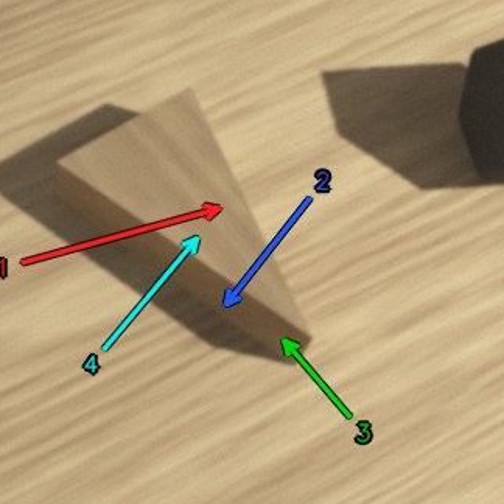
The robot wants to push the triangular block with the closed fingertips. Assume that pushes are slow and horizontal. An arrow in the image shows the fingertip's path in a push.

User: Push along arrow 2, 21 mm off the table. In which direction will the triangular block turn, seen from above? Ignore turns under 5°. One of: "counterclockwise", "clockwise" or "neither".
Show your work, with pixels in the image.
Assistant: The push goes from [309, 198] to [226, 304].
In the image, it goes mostly down.
The center of mass is at [178, 207]. Projected to the push's height, it's at [180, 197].
The push's line passes right of the center of mass.
Pushing down, right of the center of mass, turns it clockwise.
Answer: clockwise
